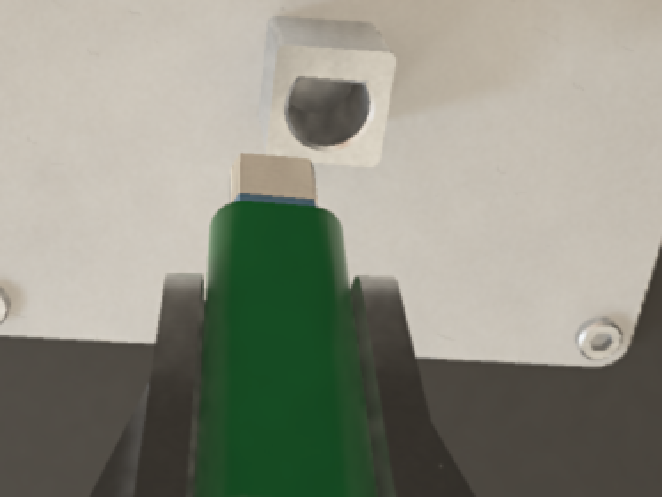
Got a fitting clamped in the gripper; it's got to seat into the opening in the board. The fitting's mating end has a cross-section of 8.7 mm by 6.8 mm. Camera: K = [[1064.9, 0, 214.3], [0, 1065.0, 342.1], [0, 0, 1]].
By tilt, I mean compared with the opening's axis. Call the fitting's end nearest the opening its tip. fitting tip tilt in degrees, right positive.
5
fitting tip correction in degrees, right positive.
-5
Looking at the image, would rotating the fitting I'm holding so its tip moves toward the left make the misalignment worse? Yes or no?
No
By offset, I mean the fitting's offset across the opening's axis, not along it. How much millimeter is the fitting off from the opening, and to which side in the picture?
8.0 mm to the left
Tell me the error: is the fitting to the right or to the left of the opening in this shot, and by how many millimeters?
To the left, 8.0 millimeters
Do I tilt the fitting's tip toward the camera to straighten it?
No.
